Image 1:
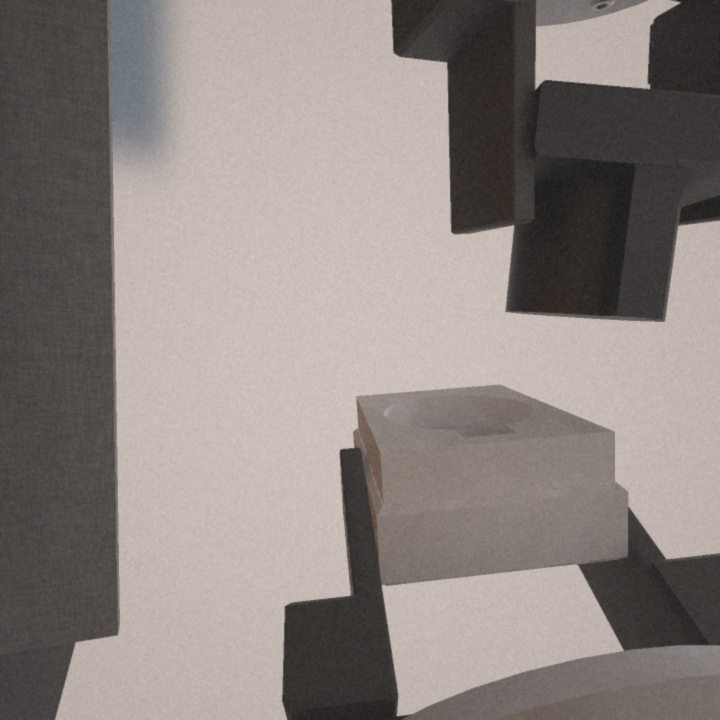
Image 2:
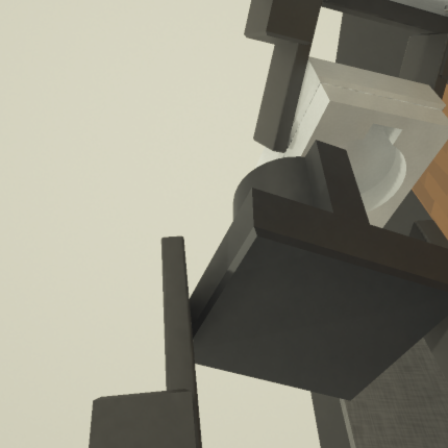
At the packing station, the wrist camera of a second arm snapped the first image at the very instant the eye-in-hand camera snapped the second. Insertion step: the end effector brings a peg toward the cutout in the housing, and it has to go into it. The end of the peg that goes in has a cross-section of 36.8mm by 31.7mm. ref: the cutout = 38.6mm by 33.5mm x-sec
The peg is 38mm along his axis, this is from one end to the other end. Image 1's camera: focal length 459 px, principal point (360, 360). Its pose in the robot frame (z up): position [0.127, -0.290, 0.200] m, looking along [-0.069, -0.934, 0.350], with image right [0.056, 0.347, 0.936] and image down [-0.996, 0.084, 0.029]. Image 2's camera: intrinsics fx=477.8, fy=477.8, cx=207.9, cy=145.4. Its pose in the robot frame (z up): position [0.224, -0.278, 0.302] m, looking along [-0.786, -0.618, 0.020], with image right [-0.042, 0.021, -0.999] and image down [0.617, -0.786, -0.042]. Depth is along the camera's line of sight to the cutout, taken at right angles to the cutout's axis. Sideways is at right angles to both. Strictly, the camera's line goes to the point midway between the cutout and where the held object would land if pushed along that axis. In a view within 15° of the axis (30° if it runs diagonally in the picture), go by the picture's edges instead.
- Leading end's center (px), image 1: (579, 316)
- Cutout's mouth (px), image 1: (455, 409)
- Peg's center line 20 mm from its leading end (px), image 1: (591, 224)
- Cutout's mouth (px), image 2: (353, 180)
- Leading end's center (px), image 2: (292, 203)
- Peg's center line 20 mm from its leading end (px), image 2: (301, 262)
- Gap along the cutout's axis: 20 mm
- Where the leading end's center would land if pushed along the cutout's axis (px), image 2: (277, 157)
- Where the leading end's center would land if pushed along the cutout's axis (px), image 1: (580, 403)
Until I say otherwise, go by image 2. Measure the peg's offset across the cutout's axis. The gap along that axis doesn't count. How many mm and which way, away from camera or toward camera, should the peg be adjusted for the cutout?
21 mm away from the camera.
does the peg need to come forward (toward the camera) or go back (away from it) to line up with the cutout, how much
back, 21 mm
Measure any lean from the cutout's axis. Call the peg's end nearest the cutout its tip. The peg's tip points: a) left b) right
b
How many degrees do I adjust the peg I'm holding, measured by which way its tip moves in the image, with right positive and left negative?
-6°
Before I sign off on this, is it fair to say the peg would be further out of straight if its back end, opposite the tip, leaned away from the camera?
No
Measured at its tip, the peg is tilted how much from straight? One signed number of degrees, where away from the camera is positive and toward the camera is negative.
+5°
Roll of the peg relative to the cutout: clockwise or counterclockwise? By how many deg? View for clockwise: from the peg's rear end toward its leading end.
4° clockwise
